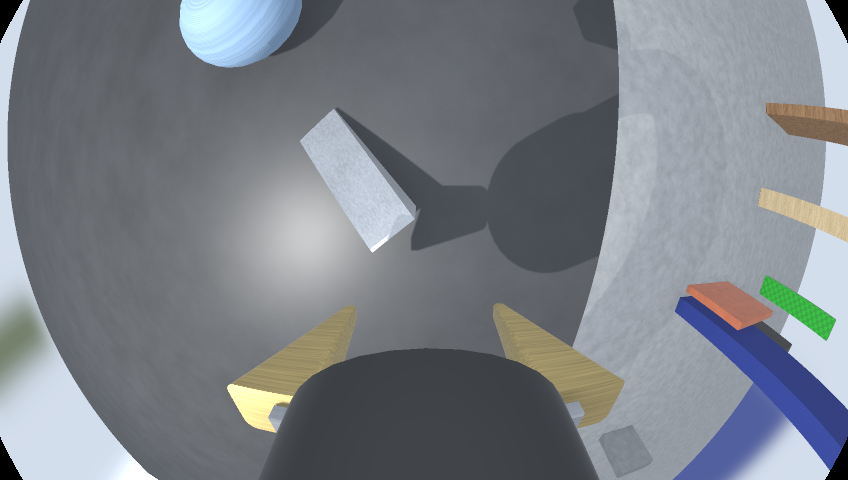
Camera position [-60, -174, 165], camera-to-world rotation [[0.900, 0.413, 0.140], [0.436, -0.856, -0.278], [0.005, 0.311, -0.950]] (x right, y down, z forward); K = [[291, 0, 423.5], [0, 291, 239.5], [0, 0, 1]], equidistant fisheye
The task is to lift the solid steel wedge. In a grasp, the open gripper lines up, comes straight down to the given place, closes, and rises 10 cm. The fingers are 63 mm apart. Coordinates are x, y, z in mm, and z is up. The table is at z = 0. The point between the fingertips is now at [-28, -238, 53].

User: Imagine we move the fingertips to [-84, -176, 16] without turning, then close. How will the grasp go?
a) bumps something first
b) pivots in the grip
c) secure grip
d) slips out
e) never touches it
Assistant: e

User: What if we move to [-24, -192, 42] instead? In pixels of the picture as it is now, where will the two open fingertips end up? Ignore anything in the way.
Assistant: [407, 223] and [544, 222]

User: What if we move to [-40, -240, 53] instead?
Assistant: [333, 304] and [470, 304]

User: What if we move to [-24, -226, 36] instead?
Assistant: [378, 279] and [504, 276]

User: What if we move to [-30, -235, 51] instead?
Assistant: [355, 303] and [492, 301]

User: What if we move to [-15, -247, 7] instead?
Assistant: [386, 290] and [487, 289]

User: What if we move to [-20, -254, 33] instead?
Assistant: [368, 320] and [483, 318]
